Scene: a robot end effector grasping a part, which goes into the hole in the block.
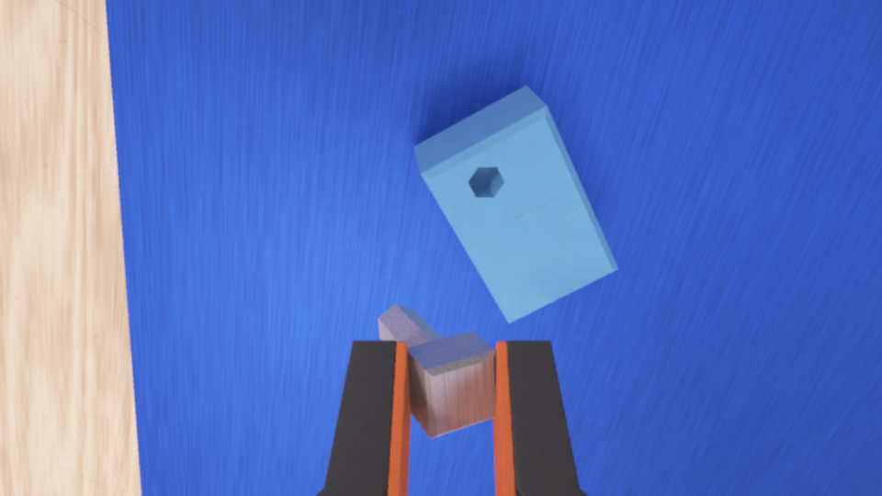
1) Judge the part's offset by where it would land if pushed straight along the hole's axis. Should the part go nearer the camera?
Yes

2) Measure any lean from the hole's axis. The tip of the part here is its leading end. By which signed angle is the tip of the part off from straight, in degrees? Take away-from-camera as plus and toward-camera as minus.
+7°

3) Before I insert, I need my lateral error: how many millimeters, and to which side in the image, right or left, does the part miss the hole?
29.6 mm, left

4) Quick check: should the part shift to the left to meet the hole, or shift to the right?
It should shift to the right.

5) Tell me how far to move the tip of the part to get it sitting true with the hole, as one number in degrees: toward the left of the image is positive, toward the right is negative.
-19°

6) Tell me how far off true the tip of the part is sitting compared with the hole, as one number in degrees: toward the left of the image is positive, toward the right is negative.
19°

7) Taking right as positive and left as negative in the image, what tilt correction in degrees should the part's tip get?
19°
